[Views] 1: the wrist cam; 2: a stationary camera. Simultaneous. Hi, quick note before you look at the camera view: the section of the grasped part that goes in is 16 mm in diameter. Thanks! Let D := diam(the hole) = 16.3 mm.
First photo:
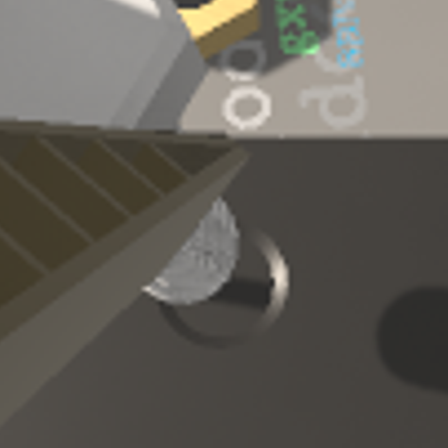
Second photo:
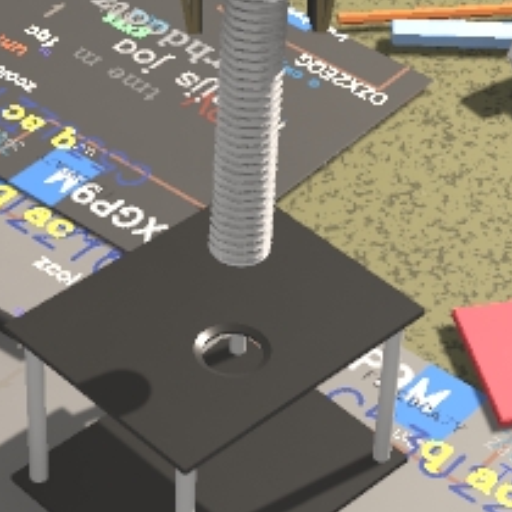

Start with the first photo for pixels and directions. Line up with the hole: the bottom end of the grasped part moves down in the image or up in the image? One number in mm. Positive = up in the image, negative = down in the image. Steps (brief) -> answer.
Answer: Tip at (182, 247), hole at (220, 282)
Gap along the axis ≈ 31.8 mm
Pushed straight in, it lands at (200, 296)
Its miss has a component of 12.9 px down in the image
Scale that way ≈ 6.46 px/mm
Offset = 12.9 / 6.46 = 2.0 mm
Final answer: 2.0

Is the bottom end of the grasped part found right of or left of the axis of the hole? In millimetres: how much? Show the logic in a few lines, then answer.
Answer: Tip at (182, 247), hole at (220, 282)
Gap along the axis ≈ 31.8 mm
Pushed straight in, it lands at (200, 296)
Its miss has a component of 20.0 px left
Scale that way ≈ 6.53 px/mm
Offset = 20.0 / 6.53 = 3.1 mm
Final answer: 3.1 mm left

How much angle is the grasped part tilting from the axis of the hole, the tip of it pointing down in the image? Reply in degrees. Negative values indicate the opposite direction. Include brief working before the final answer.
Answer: Tip at (182, 247)
50 mm back along its center line: (117, 156)
If it were straight, that would be at (142, 143)
The difference has a component of 12.0 px down in the image
At about 8.69 px/mm, that's 12.0 / 8.69 = 1.4 mm
Its top leans asin(1.4 / 50) = 2° that way, so its tip points up in the image
Final answer: -2

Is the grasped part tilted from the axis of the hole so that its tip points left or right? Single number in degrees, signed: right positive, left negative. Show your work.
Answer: Tip at (182, 247)
50 mm back along its center line: (117, 156)
If it were straight, that would be at (142, 143)
The difference has a component of 25.0 px left
At about 8.9 px/mm, that's 25.0 / 8.9 = 2.8 mm
Its top leans asin(2.8 / 50) = 3° that way, so its tip points right
Final answer: 3
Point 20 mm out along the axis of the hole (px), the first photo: (211, 252)
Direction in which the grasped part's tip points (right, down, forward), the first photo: [0.12, 0.22, 0.97]
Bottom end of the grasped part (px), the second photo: (239, 248)
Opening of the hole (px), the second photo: (232, 349)
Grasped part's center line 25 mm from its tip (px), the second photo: (244, 168)
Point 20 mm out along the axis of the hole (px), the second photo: (235, 292)
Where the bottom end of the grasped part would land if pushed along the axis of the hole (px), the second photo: (235, 340)

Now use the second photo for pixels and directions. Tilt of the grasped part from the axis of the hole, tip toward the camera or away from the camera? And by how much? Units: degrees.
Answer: 3 degrees toward
